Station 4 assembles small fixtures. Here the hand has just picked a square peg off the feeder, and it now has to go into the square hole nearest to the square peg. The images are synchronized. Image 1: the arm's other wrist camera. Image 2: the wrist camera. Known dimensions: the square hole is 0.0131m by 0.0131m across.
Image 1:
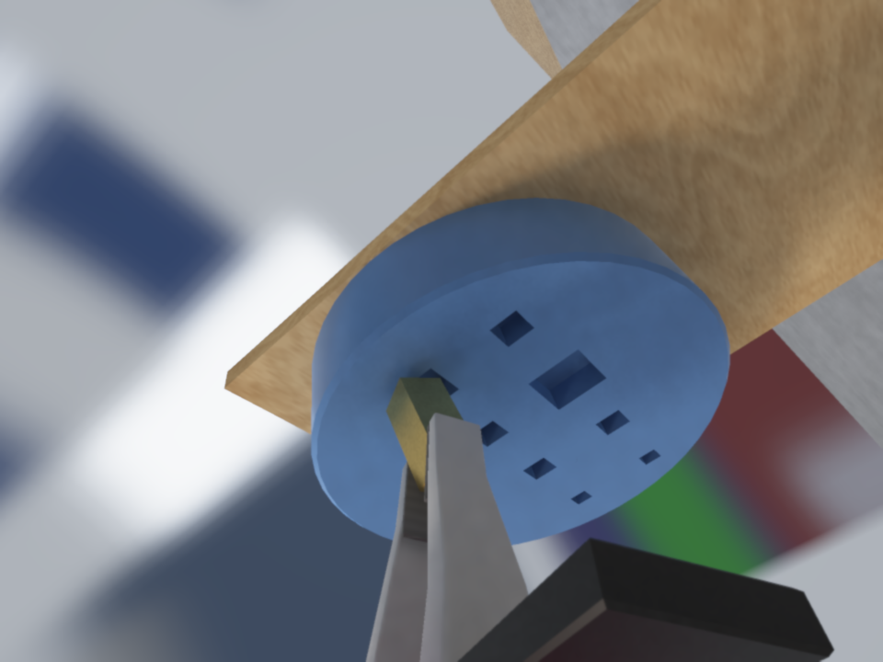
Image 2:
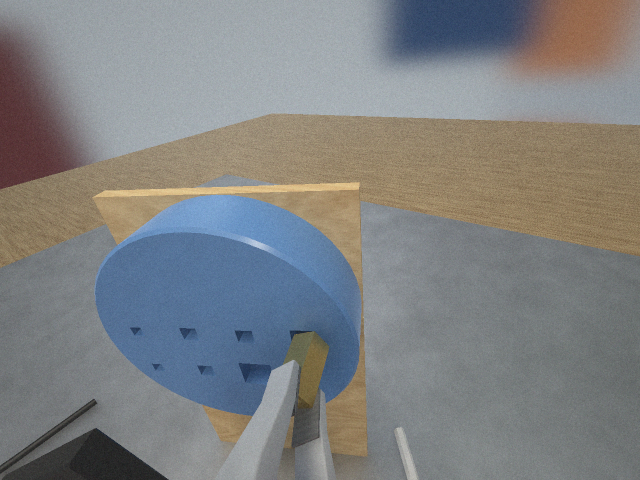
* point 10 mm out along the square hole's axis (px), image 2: (299, 357)

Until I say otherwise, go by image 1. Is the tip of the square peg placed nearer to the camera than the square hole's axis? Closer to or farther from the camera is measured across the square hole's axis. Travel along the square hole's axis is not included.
yes

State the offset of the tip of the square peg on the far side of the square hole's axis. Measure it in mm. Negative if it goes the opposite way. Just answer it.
-2.6

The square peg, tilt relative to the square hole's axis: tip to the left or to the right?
left

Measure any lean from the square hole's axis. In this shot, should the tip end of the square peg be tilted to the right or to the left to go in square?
It should be tilted to the right.
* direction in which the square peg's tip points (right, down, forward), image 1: [-0.37, -0.60, 0.71]
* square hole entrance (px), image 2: (303, 339)
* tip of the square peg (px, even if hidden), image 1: (412, 392)
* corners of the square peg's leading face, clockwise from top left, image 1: (400, 377), (435, 378), (422, 406), (388, 407)
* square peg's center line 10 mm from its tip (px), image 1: (424, 417)
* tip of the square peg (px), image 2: (312, 339)
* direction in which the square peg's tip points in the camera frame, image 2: [0.26, -0.64, 0.73]

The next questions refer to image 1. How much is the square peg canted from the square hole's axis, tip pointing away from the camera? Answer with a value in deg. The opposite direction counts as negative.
-3
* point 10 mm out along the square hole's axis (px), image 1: (434, 416)
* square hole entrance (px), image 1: (428, 391)
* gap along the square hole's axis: 1.5 mm
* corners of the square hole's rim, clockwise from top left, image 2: (289, 330), (315, 331), (318, 349), (293, 347)
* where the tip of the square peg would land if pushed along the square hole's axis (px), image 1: (411, 388)
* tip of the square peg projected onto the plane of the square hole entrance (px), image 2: (312, 336)
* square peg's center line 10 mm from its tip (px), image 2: (305, 358)

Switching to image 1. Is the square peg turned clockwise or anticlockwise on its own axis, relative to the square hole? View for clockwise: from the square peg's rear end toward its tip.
anticlockwise

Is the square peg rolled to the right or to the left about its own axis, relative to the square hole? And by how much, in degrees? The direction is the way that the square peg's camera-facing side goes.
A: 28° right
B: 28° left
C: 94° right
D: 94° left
B
